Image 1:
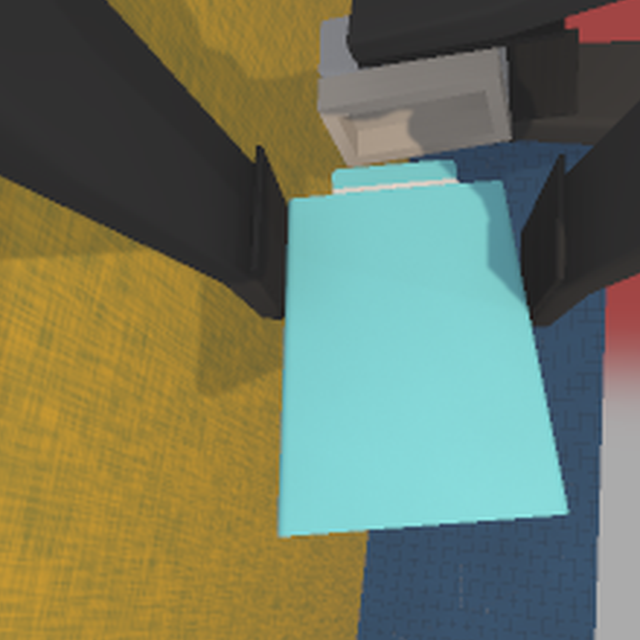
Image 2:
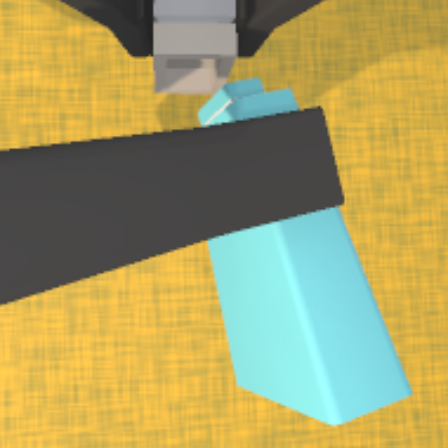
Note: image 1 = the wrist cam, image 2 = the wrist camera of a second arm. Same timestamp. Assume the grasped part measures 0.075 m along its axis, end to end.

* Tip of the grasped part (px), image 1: (394, 172)
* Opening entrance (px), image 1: (417, 125)
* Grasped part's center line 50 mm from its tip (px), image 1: (412, 402)
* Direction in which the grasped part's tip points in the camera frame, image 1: [-0.08, -0.99, 0.07]
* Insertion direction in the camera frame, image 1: [0.00, -0.95, 0.32]
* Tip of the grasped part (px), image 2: (226, 95)
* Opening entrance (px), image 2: (191, 76)
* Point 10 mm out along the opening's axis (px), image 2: (191, 114)
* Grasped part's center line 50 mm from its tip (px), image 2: (281, 283)
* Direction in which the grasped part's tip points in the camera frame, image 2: [-0.26, -0.94, 0.21]
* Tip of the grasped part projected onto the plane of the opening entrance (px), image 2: (226, 84)
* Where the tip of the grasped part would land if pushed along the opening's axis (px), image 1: (394, 160)
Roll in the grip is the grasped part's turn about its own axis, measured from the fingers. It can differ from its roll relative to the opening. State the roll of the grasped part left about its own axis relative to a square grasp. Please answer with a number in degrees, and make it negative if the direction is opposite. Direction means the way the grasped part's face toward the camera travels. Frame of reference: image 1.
2
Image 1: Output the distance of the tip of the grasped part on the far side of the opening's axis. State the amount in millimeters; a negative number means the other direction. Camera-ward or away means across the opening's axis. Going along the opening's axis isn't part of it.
11.3
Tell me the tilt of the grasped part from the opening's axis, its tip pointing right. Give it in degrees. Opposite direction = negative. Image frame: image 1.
-4
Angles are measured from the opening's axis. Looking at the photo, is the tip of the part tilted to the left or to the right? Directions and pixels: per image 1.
To the left.
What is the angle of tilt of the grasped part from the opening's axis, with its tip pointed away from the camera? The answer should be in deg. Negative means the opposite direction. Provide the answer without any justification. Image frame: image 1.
-14
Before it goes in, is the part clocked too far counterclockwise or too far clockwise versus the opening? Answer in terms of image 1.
clockwise
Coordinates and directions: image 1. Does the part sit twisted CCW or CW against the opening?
It sits twisted 13° CW.
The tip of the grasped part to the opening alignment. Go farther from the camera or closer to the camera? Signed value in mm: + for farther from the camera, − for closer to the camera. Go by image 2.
-8.3
